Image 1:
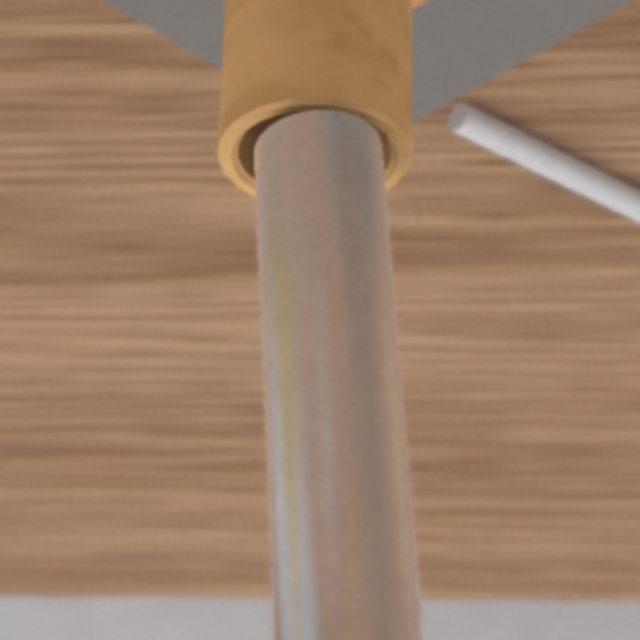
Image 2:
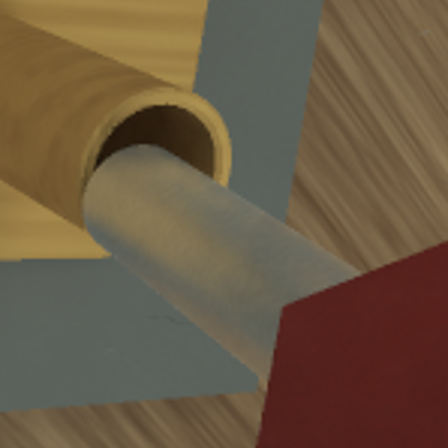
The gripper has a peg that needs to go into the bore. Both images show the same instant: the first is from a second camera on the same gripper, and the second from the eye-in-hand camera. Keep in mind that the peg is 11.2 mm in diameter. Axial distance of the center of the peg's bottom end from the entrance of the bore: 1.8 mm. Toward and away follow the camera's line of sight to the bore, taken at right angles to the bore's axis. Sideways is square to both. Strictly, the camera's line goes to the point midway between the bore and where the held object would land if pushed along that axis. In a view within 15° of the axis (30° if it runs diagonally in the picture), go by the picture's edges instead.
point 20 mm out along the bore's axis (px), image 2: (260,223)
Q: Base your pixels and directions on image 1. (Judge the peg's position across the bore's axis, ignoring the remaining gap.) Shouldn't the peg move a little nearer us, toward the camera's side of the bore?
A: No
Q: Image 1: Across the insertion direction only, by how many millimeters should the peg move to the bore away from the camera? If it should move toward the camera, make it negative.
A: +3.8 mm
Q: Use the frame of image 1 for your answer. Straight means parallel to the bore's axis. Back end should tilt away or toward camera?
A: away
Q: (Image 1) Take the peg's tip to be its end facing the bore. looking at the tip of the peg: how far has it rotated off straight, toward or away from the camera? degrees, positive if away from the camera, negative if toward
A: +5°
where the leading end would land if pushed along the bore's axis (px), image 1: (318,134)
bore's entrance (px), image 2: (158,172)
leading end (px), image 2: (137,199)
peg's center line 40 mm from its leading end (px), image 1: (343,562)
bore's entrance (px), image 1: (314,159)
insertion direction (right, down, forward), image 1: [0.04, -0.90, 0.43]
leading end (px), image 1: (318,152)
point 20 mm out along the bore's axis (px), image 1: (310,356)
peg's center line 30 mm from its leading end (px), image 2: (264,291)
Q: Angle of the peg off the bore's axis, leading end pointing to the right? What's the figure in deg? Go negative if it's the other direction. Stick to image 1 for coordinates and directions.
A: -4
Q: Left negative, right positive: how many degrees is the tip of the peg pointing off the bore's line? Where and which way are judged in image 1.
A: -4°
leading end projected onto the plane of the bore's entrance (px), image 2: (128,195)
